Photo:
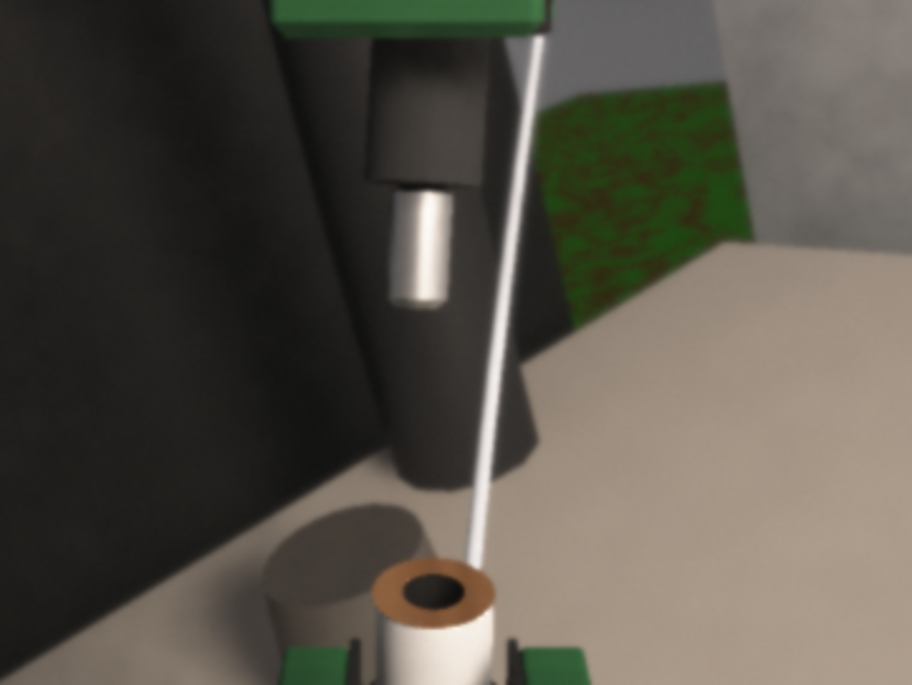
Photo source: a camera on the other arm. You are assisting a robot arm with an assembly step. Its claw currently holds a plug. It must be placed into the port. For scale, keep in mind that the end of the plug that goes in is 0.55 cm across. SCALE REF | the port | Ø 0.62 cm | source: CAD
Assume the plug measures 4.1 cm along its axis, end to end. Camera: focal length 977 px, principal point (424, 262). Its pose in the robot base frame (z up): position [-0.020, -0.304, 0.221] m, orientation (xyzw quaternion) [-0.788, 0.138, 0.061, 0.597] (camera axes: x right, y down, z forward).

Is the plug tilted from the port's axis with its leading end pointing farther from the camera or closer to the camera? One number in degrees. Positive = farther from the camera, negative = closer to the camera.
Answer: -13
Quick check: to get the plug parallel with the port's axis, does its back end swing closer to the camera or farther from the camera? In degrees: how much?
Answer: closer, 13°
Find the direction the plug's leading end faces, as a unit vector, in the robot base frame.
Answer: [-0.34, -0.22, -0.92]
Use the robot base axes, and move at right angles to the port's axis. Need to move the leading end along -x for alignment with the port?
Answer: no
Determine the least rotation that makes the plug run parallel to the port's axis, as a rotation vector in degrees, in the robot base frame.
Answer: [12, -5, -3]
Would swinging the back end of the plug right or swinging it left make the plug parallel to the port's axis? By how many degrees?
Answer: left, 3°
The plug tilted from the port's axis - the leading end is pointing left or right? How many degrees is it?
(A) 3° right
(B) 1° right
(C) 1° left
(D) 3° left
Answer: D
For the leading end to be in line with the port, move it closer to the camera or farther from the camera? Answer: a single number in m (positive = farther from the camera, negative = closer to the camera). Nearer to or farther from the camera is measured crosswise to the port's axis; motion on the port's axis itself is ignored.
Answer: -0.0002
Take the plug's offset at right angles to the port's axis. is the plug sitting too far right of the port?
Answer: no
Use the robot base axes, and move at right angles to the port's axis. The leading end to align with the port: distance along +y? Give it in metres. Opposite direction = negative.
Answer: -0.0004
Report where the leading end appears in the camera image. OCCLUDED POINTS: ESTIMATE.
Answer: (415, 306)
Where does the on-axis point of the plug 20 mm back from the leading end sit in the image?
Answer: (427, 83)
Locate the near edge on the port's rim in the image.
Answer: (434, 610)
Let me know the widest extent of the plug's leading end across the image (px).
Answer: 42 px
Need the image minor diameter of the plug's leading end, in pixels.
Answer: 3 px
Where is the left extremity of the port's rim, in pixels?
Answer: (402, 591)
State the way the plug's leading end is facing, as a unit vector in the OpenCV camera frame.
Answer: [-0.05, 1.00, 0.02]
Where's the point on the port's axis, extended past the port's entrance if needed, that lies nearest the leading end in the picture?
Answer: (434, 307)
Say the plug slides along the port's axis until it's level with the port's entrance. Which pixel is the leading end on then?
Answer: (416, 590)
